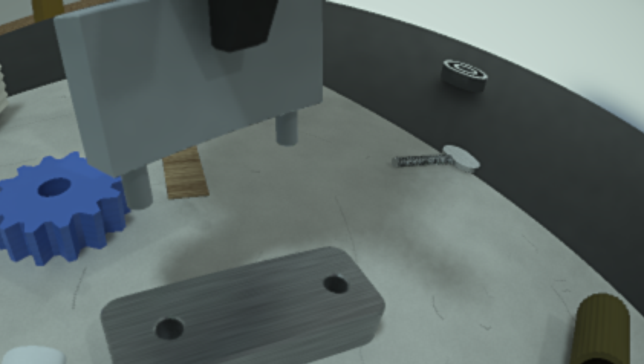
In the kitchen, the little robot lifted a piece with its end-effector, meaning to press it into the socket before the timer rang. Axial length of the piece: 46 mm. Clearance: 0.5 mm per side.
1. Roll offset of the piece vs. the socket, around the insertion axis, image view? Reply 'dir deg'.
ccw 19
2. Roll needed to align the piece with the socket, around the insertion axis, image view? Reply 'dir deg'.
cw 19
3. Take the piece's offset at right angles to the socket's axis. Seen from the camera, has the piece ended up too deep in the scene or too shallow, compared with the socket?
Too deep
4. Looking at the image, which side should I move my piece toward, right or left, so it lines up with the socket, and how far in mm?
Right, 10.9 mm
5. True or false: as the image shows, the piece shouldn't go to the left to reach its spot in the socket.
True
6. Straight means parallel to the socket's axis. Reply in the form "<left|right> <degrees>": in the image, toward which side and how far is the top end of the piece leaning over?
left 6
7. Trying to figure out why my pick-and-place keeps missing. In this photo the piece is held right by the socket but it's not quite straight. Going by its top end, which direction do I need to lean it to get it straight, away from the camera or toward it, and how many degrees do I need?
Toward the camera, 5°
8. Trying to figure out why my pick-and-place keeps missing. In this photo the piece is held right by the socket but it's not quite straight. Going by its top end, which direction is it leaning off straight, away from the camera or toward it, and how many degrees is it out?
Away from the camera, 5°
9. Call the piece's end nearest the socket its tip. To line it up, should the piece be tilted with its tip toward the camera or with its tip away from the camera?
Tilt it 5° with its tip away from the camera.
